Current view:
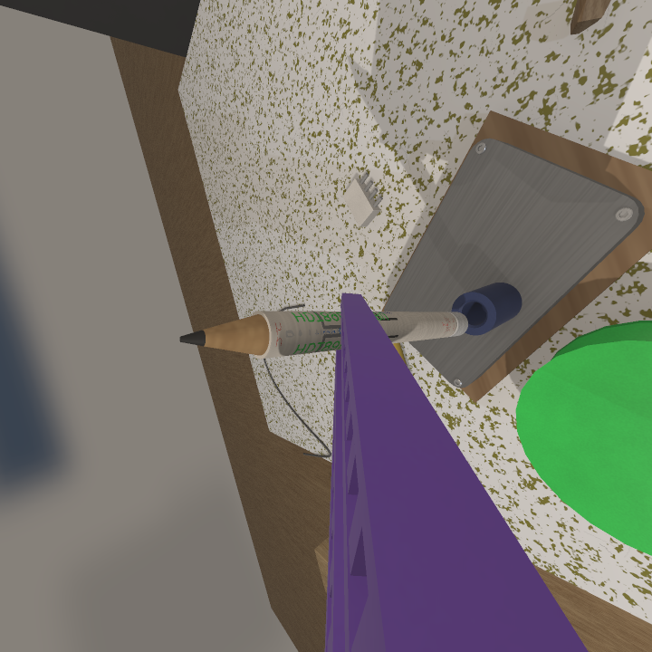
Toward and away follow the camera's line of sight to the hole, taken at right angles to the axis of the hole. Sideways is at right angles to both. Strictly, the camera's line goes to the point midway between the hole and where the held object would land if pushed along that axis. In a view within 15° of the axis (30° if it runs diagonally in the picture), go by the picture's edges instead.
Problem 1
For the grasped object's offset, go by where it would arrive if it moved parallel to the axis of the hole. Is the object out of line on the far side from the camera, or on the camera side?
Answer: On the far side from the camera, 3 mm.
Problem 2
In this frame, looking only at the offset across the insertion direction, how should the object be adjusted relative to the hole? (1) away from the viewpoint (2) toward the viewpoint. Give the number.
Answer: 2
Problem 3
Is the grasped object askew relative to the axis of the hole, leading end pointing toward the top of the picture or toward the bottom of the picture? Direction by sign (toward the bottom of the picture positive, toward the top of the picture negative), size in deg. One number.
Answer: 9
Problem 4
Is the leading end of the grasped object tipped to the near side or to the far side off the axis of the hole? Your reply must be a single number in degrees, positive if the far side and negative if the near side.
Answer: 9
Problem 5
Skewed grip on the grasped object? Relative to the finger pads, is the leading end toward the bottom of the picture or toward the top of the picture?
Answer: down
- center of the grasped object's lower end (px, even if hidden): (456, 323)
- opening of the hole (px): (472, 314)
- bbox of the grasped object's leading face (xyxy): [447, 314, 466, 333]
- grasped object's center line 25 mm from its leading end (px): (430, 325)
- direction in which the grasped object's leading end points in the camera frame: [0.74, -0.03, 0.67]
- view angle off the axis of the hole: 29°
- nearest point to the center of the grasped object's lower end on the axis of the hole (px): (460, 319)
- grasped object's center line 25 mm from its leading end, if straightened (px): (426, 337)
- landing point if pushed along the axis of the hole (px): (468, 318)
